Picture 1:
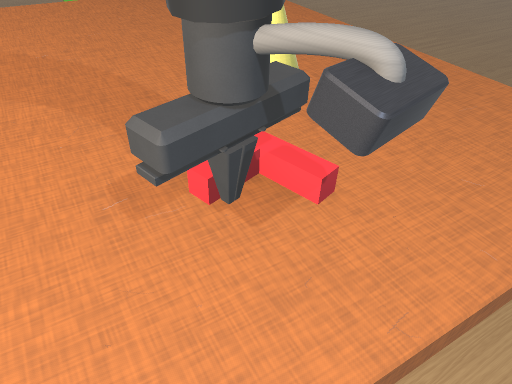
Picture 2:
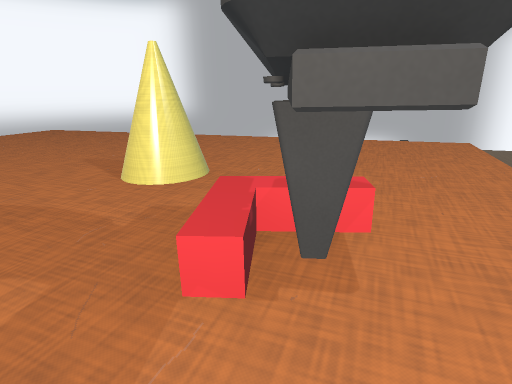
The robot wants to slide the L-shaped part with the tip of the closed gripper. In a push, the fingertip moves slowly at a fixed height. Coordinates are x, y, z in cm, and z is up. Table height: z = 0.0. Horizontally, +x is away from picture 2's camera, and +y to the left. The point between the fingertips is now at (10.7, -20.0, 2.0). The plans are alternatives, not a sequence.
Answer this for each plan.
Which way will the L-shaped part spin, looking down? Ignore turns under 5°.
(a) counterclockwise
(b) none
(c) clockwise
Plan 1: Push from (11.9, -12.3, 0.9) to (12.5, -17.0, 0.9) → a
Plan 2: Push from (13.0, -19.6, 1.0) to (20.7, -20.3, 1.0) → a
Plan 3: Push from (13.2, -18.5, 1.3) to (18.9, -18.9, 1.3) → b
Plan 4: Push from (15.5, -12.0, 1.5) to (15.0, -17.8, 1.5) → a
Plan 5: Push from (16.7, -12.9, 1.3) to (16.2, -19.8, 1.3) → b
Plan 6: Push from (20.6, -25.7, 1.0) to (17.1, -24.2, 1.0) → c
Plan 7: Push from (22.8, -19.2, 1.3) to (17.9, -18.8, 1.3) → b
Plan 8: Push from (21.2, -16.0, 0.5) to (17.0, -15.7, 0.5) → a
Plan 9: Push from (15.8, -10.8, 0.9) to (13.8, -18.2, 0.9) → a
